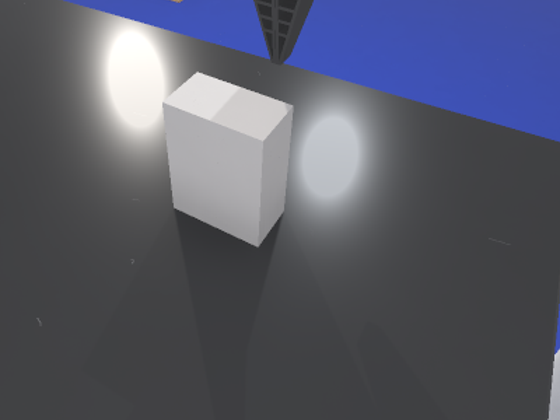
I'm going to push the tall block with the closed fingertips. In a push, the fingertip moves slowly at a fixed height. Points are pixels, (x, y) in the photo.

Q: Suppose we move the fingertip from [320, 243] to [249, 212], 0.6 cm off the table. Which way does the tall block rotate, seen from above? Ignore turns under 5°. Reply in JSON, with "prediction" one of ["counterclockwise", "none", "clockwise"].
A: {"prediction": "none"}
